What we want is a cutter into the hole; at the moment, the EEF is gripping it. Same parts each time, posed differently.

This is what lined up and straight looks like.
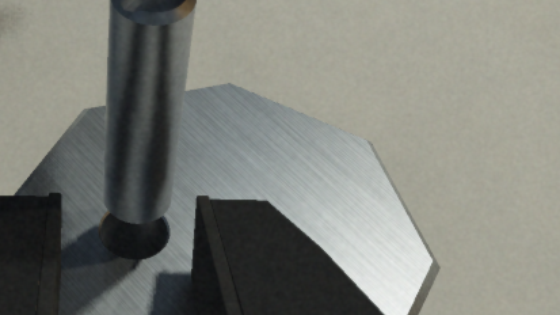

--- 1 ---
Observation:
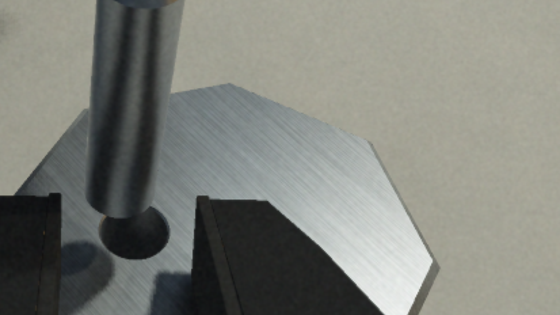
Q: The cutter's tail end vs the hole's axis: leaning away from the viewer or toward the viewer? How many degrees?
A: Away, 1 degree
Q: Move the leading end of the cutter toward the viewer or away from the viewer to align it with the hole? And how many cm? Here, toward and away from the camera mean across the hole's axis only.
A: Away, 0.21 cm
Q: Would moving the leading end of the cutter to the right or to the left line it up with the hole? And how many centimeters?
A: Right, 0.28 cm
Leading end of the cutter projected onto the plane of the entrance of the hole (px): (116, 240)
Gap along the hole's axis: 1.15 cm

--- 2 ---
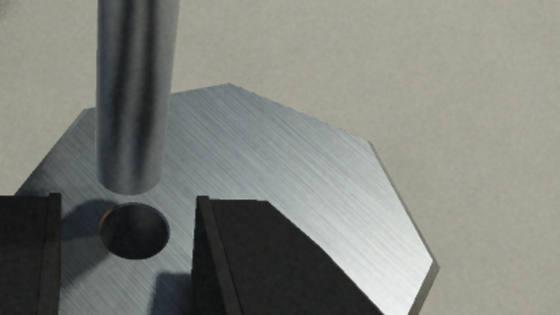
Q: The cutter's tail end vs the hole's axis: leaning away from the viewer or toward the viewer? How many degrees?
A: 0 degrees
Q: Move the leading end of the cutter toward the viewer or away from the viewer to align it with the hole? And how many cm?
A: Toward, 0.50 cm
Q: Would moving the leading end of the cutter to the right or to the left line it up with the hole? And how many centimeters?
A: Right, 0.16 cm
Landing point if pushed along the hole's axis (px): (126, 205)
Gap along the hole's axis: 0.81 cm

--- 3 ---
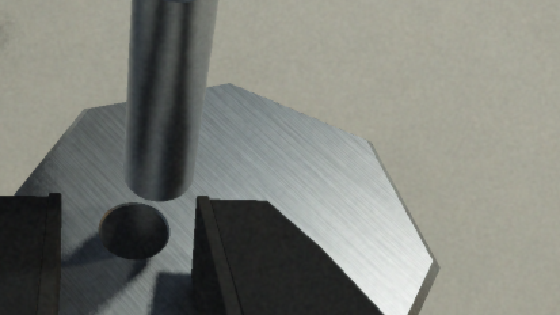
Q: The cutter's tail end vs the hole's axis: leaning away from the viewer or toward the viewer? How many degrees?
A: Toward, 2 degrees
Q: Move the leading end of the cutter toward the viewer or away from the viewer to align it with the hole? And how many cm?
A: Toward, 0.15 cm
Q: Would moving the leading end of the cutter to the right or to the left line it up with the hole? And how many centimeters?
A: Left, 0.29 cm
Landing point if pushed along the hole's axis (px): (152, 224)
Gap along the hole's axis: 1.19 cm

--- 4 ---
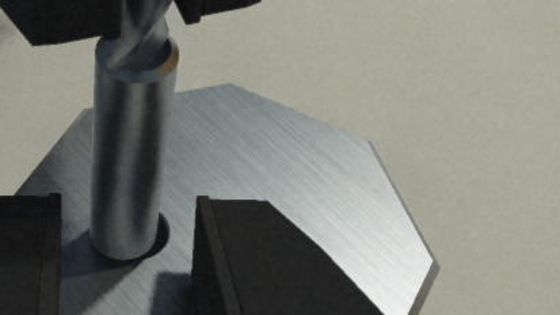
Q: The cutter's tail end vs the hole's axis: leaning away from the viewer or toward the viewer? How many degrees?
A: Toward, 1 degree
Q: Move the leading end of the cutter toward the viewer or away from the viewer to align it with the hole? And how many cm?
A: Away, 0.19 cm
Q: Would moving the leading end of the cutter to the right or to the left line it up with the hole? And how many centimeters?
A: Right, 0.18 cm
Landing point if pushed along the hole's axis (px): (122, 239)
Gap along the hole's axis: 0.10 cm
